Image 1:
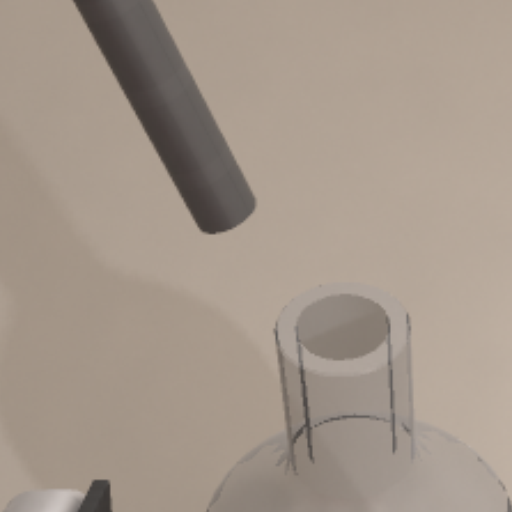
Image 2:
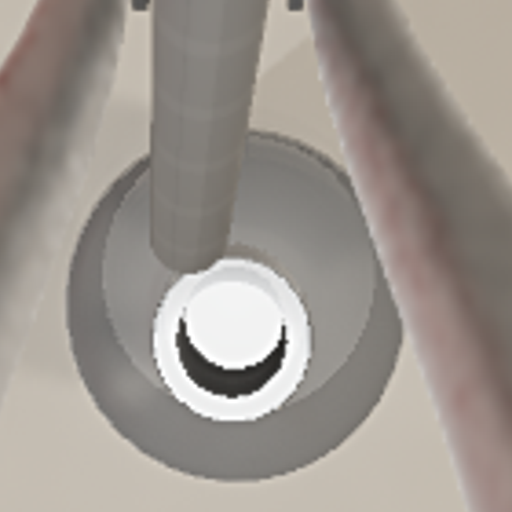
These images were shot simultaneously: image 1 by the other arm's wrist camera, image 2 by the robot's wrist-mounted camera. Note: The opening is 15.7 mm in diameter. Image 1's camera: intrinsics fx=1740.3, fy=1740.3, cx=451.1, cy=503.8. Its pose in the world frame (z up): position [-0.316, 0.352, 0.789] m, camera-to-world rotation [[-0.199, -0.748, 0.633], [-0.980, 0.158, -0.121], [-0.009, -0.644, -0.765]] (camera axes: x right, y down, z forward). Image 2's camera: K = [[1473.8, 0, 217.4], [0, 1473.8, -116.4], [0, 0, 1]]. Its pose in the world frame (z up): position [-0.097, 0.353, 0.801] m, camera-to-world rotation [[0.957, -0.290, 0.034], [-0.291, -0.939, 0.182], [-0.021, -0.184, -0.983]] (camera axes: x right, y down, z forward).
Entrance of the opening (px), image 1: (342, 326)
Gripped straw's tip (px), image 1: (227, 213)
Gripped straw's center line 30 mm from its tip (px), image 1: (138, 46)
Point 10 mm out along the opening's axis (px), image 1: (339, 282)
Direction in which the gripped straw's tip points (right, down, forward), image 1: [0.34, 0.68, 0.66]
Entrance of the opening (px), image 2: (231, 339)
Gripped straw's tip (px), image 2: (188, 235)
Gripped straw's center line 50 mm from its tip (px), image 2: (203, 78)
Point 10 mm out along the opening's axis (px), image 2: (231, 348)
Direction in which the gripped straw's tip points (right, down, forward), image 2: [-0.04, 0.50, 0.86]
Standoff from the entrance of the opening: 27.6 mm
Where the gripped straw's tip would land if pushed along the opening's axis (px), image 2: (196, 225)
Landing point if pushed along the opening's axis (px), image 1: (245, 342)

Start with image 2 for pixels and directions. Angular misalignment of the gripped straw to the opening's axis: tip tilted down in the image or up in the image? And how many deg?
Down, 20°

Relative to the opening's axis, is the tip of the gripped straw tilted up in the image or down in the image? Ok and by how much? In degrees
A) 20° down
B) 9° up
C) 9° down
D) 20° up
A

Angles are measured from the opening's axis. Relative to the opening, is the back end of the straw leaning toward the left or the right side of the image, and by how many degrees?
Toward the right side, 4 degrees

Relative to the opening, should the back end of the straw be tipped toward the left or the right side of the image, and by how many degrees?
Toward the left side, 4 degrees

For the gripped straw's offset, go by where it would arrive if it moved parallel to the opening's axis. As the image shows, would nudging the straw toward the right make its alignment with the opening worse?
No

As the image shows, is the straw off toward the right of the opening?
No

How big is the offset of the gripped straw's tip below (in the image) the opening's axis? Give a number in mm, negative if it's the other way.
-15.6
